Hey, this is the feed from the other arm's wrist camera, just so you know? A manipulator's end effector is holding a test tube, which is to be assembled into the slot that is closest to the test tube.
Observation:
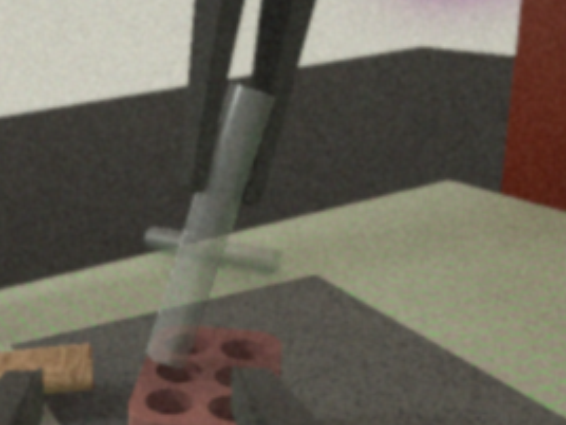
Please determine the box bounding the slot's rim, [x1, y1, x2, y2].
[155, 359, 202, 382]

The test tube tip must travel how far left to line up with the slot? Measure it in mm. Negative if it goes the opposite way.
-5.3

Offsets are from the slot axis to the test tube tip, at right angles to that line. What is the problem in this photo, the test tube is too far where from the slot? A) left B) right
A

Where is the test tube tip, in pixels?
(165, 360)

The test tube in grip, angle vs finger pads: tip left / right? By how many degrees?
0°

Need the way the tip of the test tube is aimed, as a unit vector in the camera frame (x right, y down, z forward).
[-0.27, 0.93, 0.24]

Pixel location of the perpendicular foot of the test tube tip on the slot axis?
(179, 357)

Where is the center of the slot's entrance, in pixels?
(178, 370)

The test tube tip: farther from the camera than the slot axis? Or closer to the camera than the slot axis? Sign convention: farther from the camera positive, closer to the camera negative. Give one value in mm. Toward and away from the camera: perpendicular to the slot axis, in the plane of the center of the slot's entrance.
-2.2

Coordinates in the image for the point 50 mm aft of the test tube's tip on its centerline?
(203, 242)

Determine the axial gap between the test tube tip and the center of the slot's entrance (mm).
6.0 mm

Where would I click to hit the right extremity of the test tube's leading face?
(183, 365)

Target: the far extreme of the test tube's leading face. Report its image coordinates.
(165, 354)

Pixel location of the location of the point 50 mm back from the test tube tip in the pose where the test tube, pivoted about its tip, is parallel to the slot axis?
(167, 242)

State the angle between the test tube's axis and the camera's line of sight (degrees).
72°

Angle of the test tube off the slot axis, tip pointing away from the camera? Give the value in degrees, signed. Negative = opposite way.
-10

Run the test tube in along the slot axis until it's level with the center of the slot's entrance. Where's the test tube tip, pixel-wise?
(165, 373)
